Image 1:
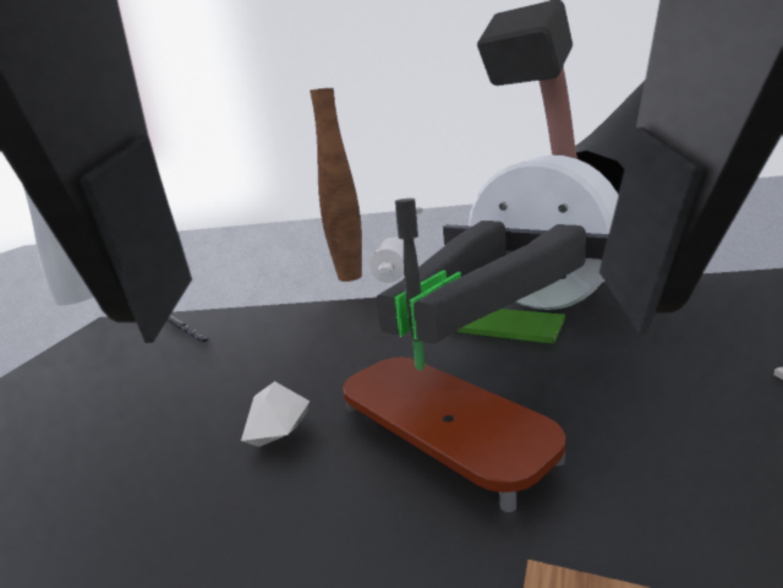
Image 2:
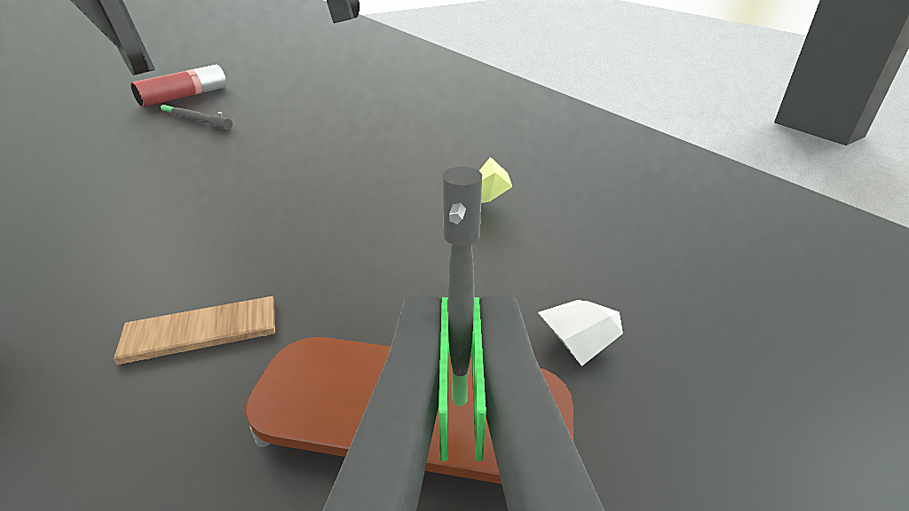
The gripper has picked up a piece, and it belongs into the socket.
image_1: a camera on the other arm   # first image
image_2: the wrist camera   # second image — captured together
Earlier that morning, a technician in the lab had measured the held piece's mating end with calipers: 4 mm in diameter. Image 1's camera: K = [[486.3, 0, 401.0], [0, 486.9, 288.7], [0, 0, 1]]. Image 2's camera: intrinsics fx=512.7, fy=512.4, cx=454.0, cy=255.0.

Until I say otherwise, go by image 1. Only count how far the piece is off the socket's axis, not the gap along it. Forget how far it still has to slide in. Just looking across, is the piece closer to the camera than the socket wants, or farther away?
farther away
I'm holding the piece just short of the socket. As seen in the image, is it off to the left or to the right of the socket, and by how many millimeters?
To the left, 9 mm
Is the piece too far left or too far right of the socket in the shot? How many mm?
Left, 9 mm
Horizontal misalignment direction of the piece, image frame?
left
